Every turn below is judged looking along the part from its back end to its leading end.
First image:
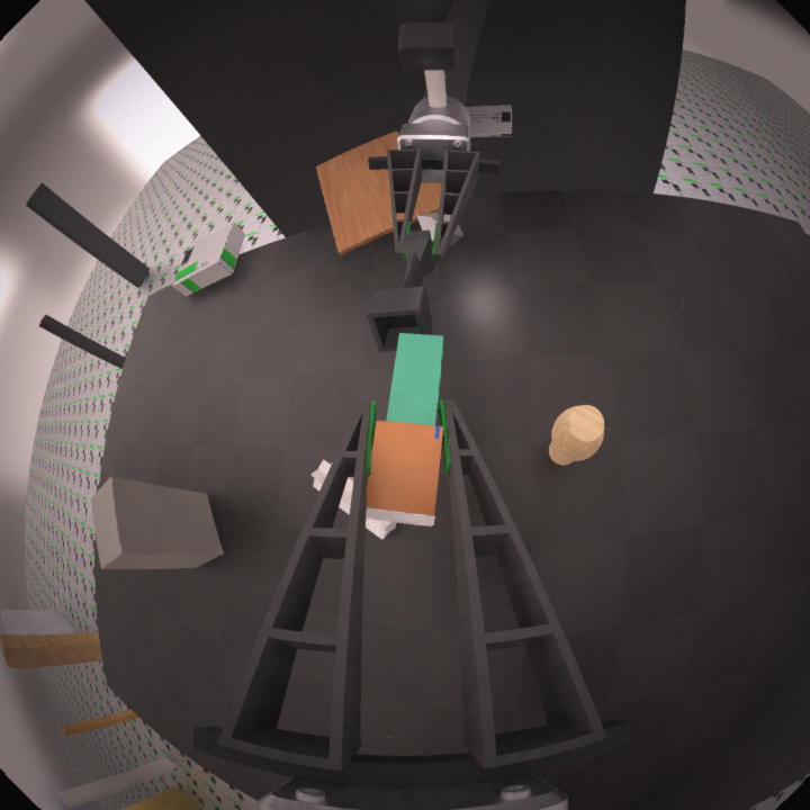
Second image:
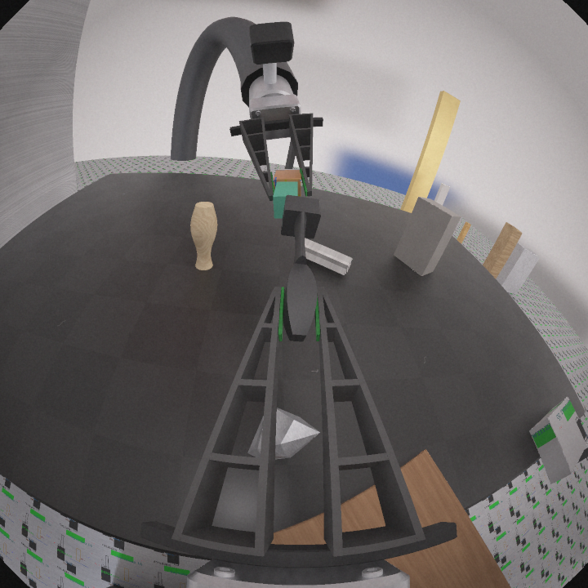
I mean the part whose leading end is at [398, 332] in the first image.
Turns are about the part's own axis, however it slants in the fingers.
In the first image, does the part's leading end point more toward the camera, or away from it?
toward
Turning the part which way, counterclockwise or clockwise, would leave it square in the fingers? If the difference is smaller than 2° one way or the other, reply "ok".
counterclockwise
